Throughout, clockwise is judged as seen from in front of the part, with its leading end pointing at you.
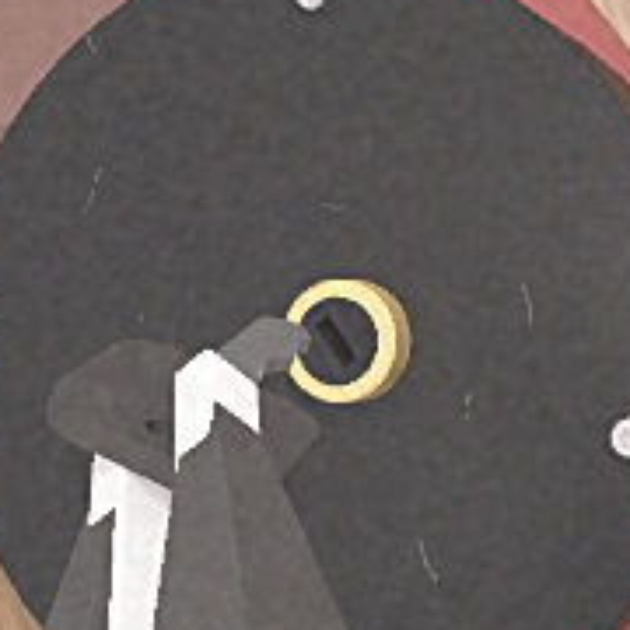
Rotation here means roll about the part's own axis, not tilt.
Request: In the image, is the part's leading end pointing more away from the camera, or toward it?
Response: away
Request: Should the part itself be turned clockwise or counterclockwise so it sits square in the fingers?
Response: counterclockwise
